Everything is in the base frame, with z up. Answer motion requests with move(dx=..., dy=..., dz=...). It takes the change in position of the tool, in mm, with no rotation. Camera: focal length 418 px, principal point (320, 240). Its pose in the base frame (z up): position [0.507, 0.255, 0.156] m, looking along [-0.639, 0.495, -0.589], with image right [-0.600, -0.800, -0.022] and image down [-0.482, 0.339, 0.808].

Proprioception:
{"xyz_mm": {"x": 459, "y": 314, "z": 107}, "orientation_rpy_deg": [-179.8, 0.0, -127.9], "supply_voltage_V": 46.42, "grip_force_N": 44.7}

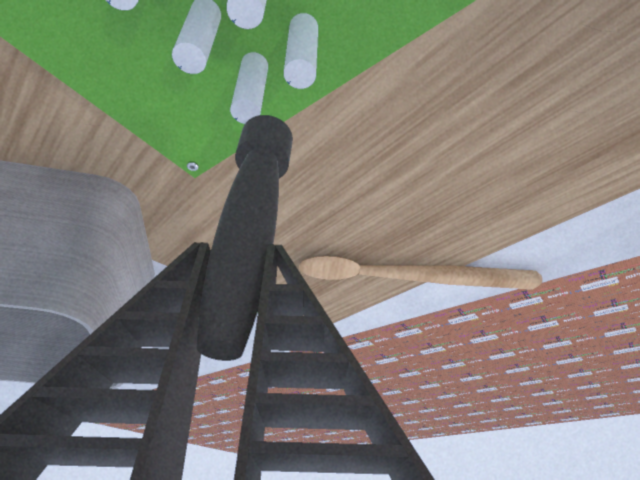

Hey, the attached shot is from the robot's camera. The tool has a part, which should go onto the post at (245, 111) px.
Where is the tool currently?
{"x": 459, "y": 314, "z": 107}

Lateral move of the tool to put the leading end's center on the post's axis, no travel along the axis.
move(dx=6, dy=4, dz=0)

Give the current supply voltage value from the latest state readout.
46.42 V
